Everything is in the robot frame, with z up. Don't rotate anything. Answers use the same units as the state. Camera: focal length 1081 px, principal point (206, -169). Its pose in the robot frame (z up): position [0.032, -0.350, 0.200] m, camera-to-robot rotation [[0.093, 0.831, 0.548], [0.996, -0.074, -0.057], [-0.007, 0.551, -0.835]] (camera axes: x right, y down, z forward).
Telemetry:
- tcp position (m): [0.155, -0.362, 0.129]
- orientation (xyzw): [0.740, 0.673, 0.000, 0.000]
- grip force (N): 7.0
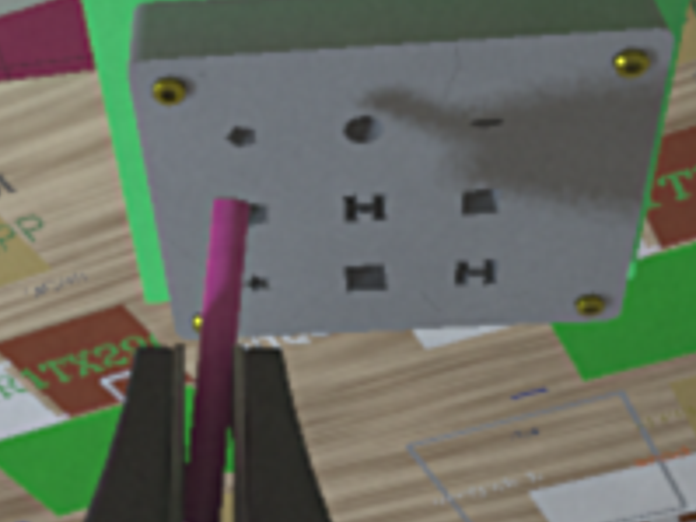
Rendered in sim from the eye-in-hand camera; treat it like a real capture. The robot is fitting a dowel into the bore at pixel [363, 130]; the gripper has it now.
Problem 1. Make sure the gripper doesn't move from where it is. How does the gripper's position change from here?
[0.000, 0.000, 0.000]
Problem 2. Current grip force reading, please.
7.0 N
